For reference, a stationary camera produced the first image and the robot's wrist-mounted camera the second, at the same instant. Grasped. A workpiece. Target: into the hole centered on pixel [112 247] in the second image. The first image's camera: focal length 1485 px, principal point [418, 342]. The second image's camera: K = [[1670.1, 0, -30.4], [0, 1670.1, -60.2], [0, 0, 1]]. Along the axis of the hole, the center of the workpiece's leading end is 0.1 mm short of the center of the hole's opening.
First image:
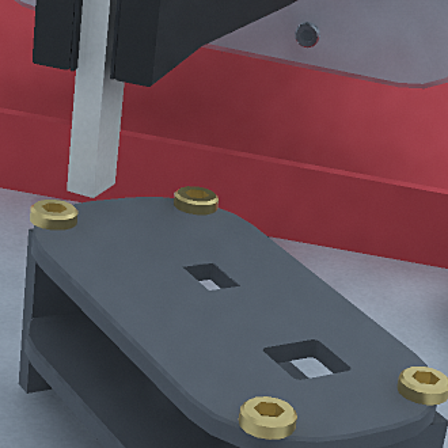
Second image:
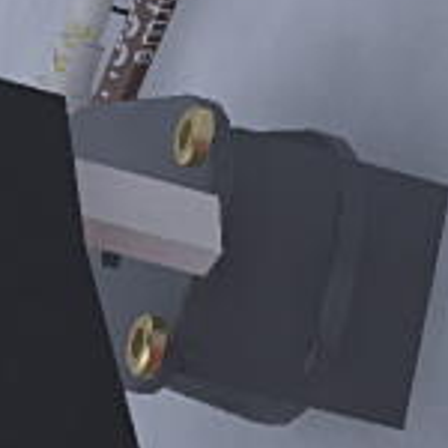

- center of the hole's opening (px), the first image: [211, 275]
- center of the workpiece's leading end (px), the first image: [91, 187]
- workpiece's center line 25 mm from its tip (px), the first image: [105, 23]
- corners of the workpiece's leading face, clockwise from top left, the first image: [66, 190], [89, 176], [115, 183], [93, 198]
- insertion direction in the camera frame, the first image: [-0.18, 0.88, 0.45]
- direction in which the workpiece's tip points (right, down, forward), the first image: [-0.18, 0.88, 0.45]
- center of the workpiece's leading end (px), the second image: [211, 236]
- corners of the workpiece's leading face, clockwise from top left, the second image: [218, 196], [221, 252], [204, 276], [201, 220]
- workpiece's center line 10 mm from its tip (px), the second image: [120, 211]
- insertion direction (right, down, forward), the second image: [0.94, 0.28, 0.18]
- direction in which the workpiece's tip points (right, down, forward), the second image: [0.94, 0.28, 0.18]
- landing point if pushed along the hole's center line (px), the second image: [212, 236]
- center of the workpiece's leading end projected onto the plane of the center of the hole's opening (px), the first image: [91, 188]
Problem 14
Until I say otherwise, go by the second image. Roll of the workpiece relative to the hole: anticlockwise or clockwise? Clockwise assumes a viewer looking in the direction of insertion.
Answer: clockwise
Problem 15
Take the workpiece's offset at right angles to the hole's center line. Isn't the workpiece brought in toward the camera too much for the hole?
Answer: Yes
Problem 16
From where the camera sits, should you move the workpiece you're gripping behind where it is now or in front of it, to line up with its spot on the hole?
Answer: Behind
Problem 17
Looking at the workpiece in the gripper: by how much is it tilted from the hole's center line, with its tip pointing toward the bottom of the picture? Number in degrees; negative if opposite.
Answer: 0
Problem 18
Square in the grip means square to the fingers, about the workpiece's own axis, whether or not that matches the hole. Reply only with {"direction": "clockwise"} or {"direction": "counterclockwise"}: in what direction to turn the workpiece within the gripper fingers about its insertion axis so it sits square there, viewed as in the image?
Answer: {"direction": "counterclockwise"}
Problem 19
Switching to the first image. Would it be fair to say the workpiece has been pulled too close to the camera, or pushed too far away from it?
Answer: pushed
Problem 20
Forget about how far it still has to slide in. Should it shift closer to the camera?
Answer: Yes
